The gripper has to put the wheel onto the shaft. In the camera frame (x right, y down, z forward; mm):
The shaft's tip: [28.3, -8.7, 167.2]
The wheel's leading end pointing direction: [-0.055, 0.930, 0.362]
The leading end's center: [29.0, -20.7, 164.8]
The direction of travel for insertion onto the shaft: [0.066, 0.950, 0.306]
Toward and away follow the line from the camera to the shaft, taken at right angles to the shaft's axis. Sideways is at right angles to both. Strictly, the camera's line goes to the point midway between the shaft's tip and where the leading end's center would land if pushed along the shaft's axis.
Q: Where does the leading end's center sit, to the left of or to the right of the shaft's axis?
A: right
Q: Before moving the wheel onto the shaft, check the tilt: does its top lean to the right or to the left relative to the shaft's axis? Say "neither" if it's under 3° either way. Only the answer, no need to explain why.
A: right
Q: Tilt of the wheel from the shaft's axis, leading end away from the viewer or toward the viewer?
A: away
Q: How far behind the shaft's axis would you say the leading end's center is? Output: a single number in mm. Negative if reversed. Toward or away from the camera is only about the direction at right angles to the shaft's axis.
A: 2
